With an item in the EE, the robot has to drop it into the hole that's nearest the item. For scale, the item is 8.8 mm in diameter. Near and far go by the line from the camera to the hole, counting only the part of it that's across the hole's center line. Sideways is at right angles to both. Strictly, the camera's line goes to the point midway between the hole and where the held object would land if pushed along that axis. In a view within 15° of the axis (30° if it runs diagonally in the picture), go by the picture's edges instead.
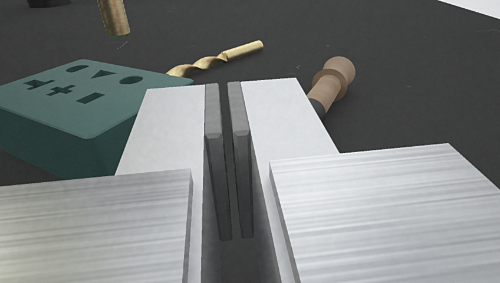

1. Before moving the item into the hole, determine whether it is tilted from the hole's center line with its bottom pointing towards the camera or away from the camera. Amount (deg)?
0°

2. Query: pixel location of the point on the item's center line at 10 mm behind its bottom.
[112, 8]

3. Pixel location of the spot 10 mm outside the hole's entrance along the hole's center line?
[124, 57]

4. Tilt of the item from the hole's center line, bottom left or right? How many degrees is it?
0°

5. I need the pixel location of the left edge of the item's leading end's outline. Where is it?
[110, 36]

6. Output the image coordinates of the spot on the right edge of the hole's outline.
[142, 77]

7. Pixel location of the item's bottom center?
[119, 35]

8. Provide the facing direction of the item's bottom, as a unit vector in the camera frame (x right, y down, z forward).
[0.04, 0.84, 0.55]

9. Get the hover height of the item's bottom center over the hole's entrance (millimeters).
19.4 mm

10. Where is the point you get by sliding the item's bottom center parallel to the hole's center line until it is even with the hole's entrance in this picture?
[131, 81]

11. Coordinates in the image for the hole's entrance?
[131, 79]
